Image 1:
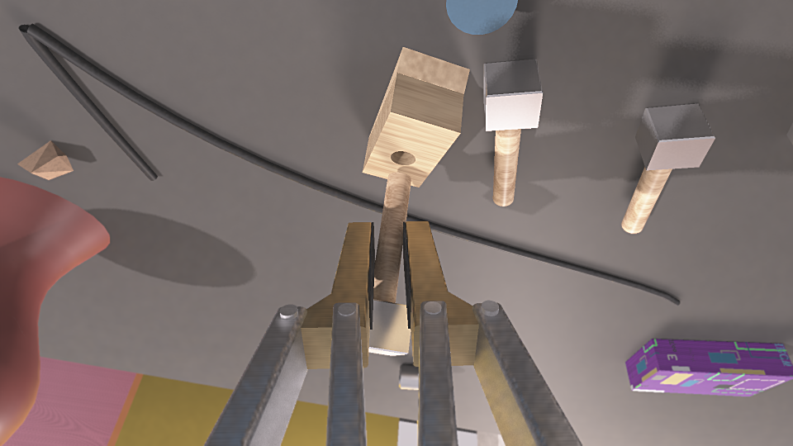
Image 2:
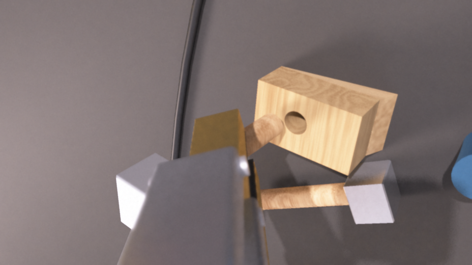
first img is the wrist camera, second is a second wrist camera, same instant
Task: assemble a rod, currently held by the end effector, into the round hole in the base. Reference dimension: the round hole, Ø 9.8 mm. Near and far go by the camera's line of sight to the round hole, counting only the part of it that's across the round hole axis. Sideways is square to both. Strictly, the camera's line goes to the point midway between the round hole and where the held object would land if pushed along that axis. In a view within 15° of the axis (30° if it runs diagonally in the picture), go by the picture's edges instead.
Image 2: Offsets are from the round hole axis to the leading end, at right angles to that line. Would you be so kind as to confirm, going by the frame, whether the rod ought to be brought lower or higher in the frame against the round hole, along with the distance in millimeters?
Lower, 4.9 mm
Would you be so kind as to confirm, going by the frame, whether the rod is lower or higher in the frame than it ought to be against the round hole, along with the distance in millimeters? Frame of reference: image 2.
Higher, 4.9 mm
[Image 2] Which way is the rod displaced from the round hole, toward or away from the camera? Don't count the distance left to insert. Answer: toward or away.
away
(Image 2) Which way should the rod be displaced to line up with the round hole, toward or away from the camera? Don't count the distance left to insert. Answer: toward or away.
toward
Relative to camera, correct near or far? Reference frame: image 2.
Near
